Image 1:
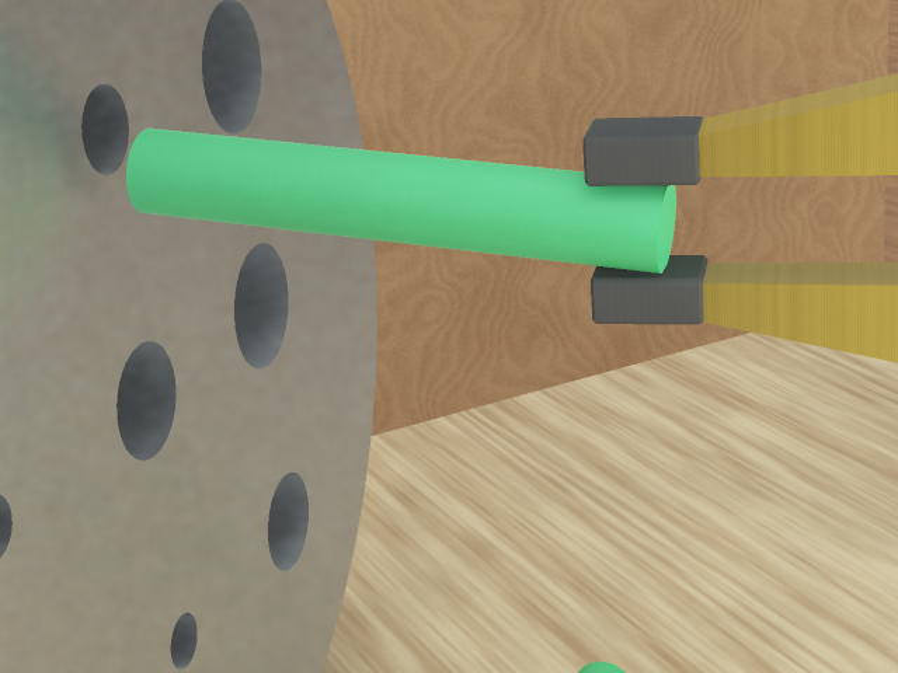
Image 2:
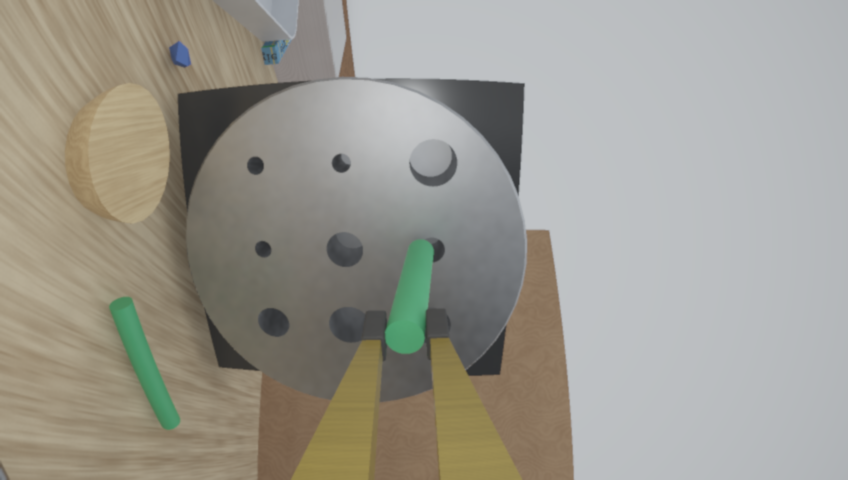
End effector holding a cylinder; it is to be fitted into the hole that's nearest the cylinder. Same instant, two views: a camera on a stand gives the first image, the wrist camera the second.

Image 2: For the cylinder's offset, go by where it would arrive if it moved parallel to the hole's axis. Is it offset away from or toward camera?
Toward
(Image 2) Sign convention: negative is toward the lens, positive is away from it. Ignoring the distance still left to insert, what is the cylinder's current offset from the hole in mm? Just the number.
-3.0
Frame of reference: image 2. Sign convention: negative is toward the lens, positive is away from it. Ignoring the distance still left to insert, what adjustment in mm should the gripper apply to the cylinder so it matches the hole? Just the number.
3.0
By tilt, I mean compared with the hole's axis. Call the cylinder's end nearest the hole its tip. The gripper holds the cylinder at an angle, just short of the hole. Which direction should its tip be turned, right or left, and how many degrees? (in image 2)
Left, 5 degrees
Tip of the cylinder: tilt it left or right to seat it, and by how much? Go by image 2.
Left by 5°
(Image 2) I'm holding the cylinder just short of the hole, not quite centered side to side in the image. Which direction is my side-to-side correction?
Rightward.
